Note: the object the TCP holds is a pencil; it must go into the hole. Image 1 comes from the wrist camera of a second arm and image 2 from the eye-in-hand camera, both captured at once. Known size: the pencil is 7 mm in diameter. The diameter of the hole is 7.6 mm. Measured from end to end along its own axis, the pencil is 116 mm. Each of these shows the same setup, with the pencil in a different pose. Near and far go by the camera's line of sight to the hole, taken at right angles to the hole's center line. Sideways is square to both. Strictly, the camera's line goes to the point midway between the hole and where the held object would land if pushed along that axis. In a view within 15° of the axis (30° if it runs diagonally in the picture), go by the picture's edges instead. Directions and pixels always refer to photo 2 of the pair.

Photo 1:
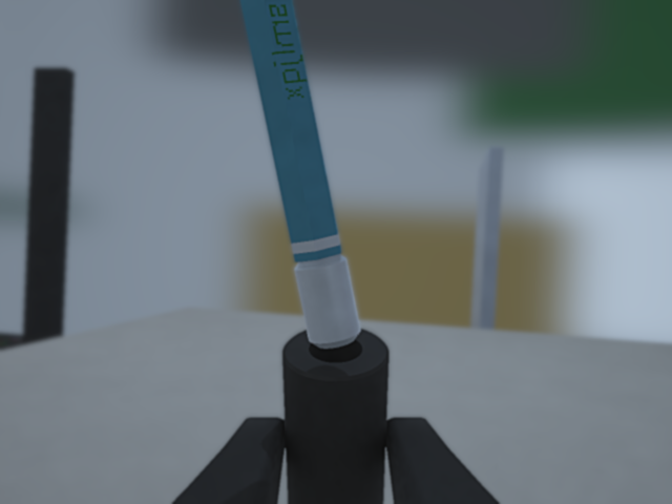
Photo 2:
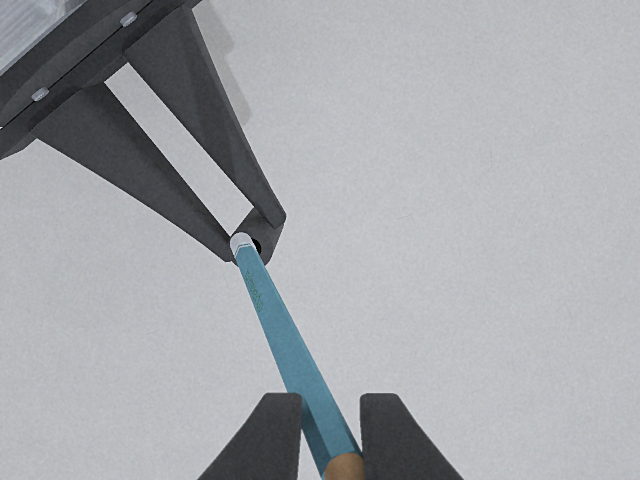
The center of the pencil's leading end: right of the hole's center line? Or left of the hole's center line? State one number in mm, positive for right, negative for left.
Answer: -2.5
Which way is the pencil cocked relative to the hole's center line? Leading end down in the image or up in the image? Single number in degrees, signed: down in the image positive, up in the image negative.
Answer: -4
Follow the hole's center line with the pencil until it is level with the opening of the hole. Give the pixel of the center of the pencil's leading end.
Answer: (242, 239)

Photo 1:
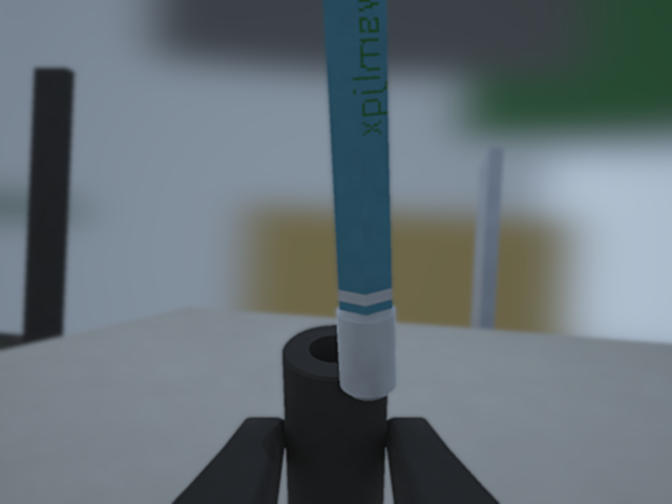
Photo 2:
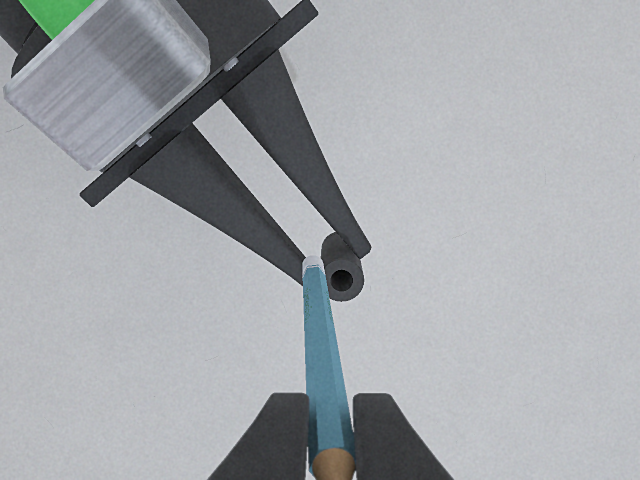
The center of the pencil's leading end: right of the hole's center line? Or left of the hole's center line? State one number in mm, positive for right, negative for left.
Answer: -9.8
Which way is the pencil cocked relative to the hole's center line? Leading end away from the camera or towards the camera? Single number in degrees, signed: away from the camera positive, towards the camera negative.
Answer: 0
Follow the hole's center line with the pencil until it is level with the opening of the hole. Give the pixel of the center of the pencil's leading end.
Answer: (312, 264)

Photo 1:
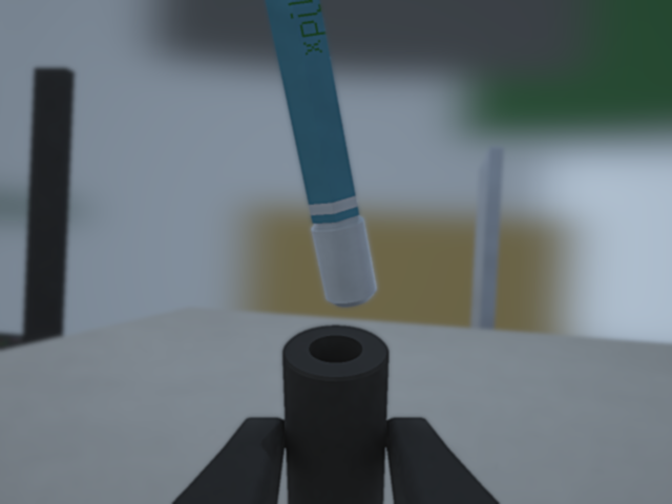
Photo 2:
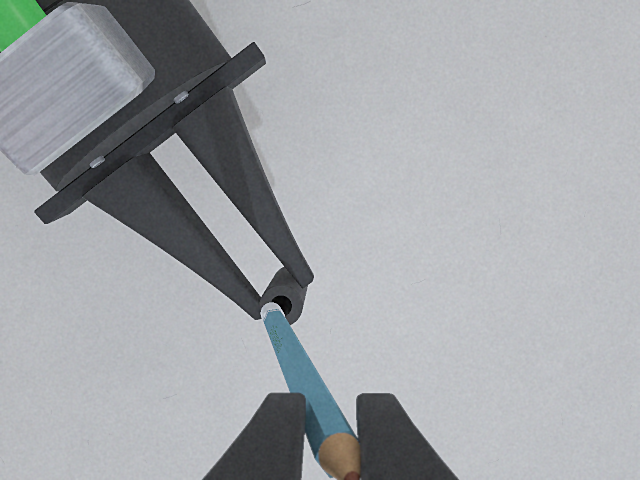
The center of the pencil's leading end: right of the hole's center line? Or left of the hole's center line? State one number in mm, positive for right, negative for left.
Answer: -2.6
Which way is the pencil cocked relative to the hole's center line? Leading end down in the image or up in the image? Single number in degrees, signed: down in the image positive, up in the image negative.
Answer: 3
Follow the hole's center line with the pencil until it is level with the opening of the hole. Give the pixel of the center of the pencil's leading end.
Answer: (273, 306)

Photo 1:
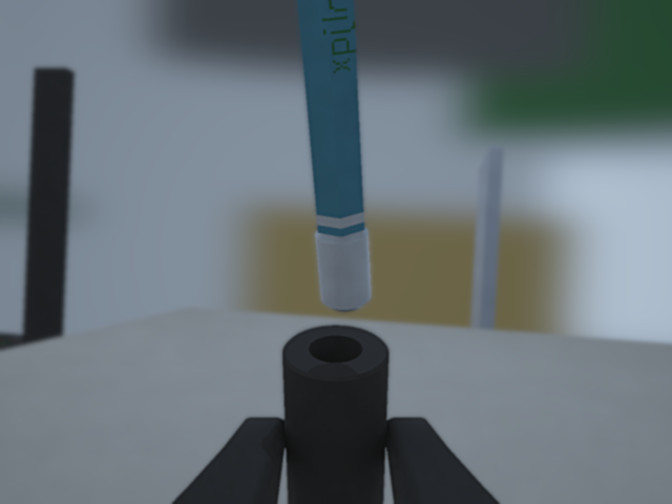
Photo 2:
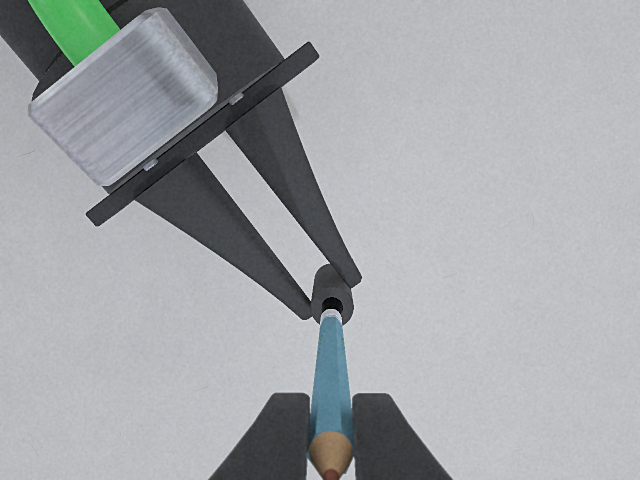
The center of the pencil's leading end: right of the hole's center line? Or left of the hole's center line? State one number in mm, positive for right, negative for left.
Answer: -0.4
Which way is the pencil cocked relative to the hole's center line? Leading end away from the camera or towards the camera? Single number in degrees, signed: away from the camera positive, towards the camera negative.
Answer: 7
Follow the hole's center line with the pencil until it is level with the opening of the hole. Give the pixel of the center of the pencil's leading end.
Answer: (331, 313)

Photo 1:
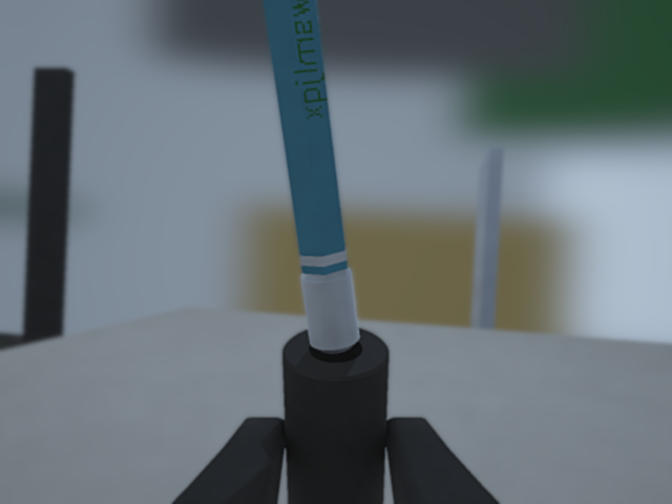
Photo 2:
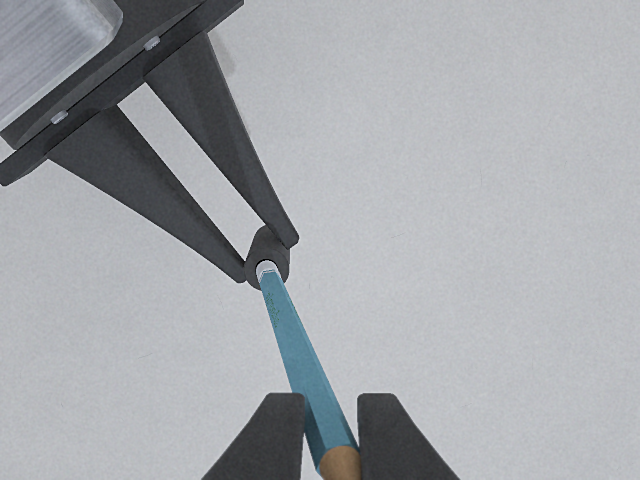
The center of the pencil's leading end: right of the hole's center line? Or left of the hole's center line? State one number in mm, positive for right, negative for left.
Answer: 0.0
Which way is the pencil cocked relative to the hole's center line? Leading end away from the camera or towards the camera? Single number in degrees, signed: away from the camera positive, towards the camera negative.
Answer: 2
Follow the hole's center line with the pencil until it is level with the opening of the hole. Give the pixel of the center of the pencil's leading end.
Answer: (266, 269)

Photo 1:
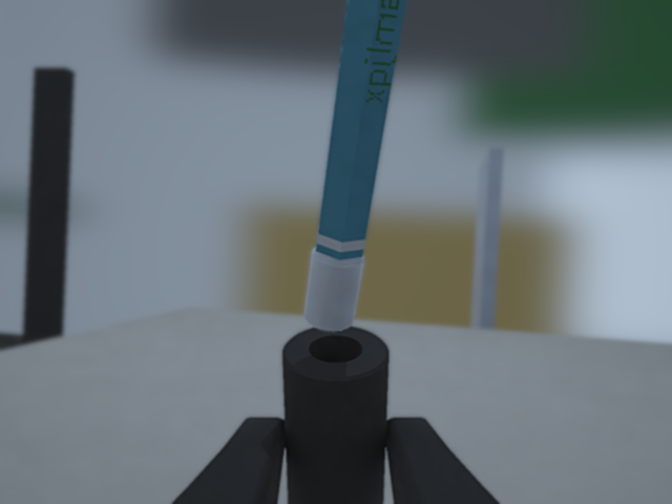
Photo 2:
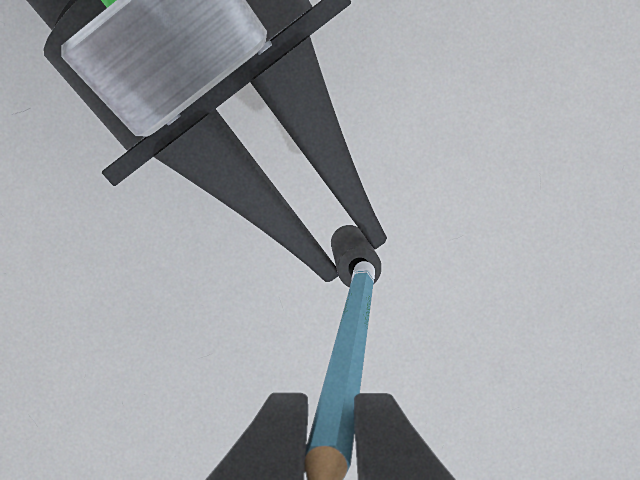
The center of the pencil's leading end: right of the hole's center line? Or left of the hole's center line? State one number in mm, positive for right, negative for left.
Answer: 1.2
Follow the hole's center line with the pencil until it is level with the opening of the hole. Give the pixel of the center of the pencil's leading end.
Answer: (363, 268)
